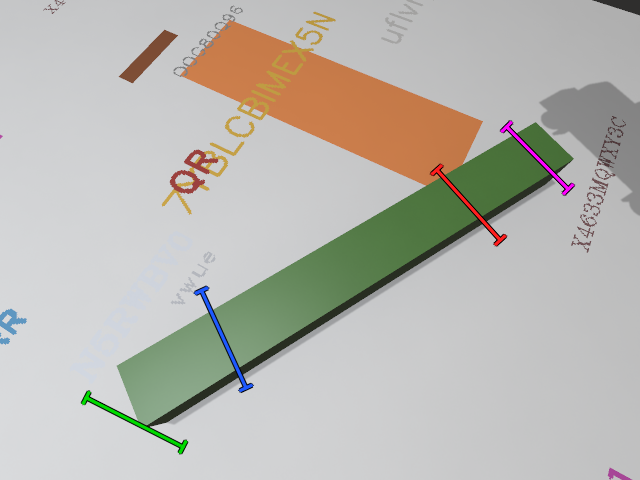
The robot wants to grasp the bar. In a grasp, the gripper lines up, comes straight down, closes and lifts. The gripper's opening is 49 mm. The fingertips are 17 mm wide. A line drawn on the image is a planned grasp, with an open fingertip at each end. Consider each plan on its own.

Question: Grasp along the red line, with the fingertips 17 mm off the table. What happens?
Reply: It's held firmly, and lifts cleanly.

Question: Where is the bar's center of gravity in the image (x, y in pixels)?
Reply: [366, 260]

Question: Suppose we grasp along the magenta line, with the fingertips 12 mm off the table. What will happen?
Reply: It's held firmly, and lifts cleanly.

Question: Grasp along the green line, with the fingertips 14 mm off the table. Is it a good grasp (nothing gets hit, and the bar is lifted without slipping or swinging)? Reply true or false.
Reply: false
